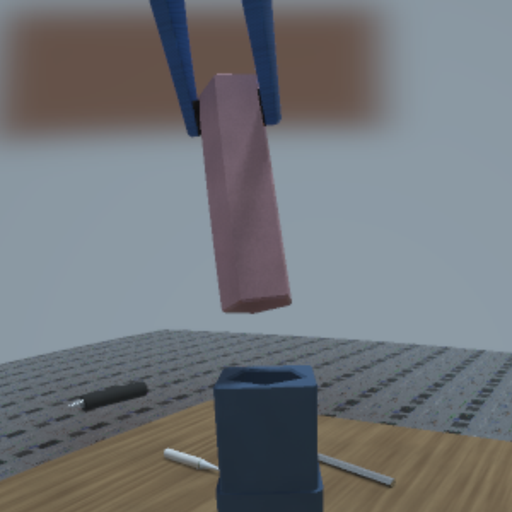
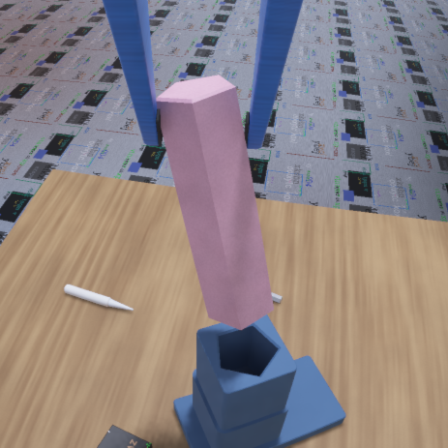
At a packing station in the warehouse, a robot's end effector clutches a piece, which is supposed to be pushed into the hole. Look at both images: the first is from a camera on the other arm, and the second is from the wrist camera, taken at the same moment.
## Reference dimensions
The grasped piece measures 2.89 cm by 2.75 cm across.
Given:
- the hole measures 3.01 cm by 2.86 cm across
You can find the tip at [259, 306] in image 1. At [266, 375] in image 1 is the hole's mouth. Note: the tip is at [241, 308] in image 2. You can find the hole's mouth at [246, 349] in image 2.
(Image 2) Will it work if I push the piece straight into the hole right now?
No. Swing the piece's rear end 14° to the right and 10° toward the viewer, pivoting on its tip. Roll it 23° anticlockwise, as seen from its rear end. Shift the piece 4.5 mm to the right and 3.9 mm toward the viewer. Then push it straight in.
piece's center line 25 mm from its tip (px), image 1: [251, 246]
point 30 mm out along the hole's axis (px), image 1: [264, 298]
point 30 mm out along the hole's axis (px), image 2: [251, 311]
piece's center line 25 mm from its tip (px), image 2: [232, 264]
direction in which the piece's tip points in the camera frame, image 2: [0.19, 0.90, 0.40]
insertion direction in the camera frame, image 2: [-0.02, 0.82, 0.58]
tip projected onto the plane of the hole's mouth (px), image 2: [237, 341]
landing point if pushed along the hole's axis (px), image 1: [261, 372]
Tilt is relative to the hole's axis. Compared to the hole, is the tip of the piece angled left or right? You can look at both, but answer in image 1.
Right.
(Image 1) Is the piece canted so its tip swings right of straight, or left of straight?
Right
